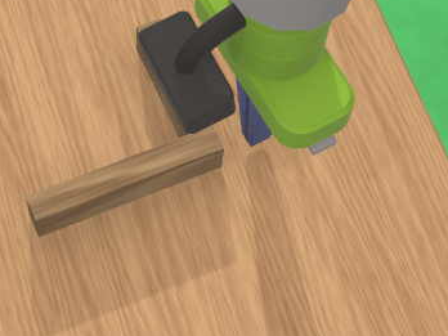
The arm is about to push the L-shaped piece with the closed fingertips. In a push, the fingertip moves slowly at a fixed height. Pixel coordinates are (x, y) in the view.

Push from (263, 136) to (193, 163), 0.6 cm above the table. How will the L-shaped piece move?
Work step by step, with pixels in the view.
In the view, it goes mostly left.
The center of mass is at (145, 142). Projected to the push's height, it's at (145, 147).
The push's line passes below the center of mass.
Pushing left, below the center of mass, turns it clockwise.
Answer: It slides, and turns clockwise by about 10° (seen from above).
